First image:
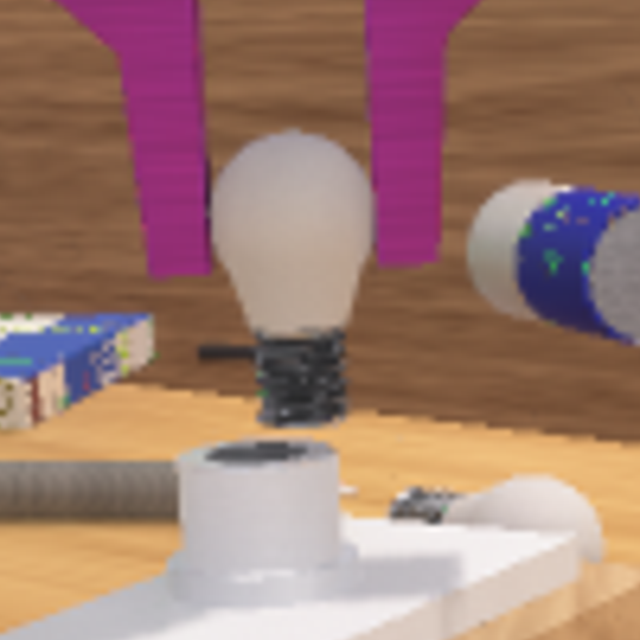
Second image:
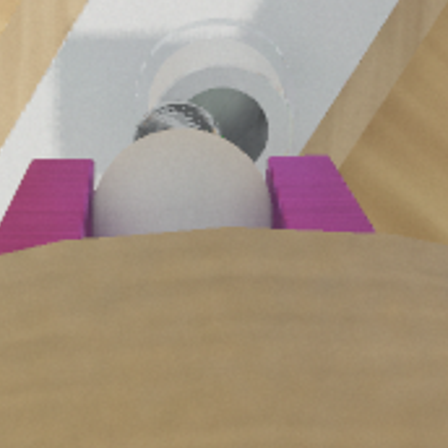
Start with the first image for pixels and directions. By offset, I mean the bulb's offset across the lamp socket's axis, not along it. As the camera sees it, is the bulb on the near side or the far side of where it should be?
the near side
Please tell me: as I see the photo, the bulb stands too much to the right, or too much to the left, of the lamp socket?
Too much to the right
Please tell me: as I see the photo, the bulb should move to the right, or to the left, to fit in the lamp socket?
To the left
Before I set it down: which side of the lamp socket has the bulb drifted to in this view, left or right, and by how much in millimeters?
Right, 6.0 millimeters
